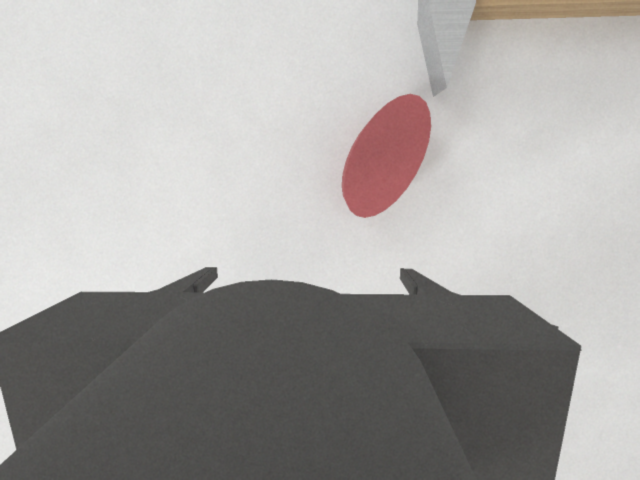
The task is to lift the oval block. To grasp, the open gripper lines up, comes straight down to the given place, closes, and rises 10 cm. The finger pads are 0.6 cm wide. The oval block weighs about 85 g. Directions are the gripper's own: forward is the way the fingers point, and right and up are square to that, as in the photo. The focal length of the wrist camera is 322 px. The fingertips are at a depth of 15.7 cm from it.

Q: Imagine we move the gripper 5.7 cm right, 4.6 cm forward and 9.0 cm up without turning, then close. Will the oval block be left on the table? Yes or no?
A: Yes

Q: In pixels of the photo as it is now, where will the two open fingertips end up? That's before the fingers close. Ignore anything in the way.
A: (333, 94) and (493, 93)

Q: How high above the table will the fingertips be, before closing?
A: 4.2 cm

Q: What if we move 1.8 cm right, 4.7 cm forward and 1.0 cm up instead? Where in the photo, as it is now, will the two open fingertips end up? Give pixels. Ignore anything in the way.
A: (271, 233) and (414, 233)

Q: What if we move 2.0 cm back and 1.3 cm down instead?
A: (204, 315) and (407, 317)
